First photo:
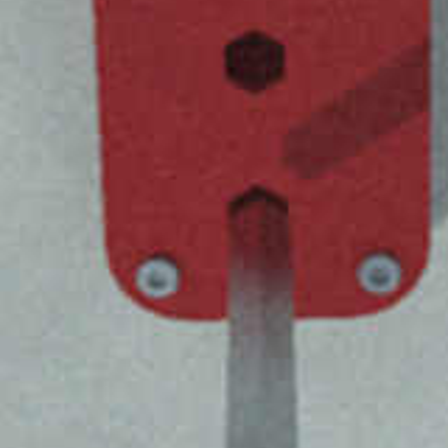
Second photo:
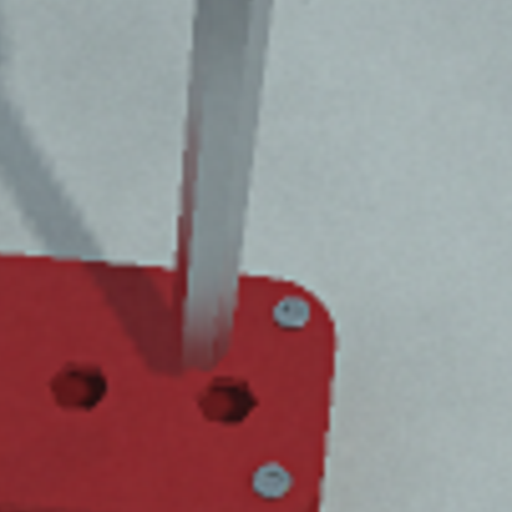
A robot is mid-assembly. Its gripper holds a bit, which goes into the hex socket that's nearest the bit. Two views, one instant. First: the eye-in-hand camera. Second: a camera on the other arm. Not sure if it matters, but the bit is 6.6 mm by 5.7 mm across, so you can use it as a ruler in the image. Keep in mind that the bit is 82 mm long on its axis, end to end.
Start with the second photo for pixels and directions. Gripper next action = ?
Swing the bit's back end 4° left, pivoting on its tip. Move the bit 2.9 mm right and 0.7 mm to the near side. Then slide it straight in.
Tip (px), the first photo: (260, 228)
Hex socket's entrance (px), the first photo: (258, 216)
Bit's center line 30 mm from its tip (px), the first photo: (261, 412)
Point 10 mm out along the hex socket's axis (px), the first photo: (258, 260)
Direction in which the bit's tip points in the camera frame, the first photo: [0.01, -0.29, 0.96]
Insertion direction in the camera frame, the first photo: [0.02, -0.23, 0.97]
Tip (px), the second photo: (198, 349)
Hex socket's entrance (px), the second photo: (226, 400)
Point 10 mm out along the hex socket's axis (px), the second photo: (225, 350)
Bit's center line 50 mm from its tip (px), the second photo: (231, 29)
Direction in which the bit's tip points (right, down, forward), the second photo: [-0.07, 0.47, 0.88]
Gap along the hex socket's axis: 9.2 mm
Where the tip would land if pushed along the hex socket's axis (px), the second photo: (200, 395)
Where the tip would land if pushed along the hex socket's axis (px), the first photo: (260, 189)
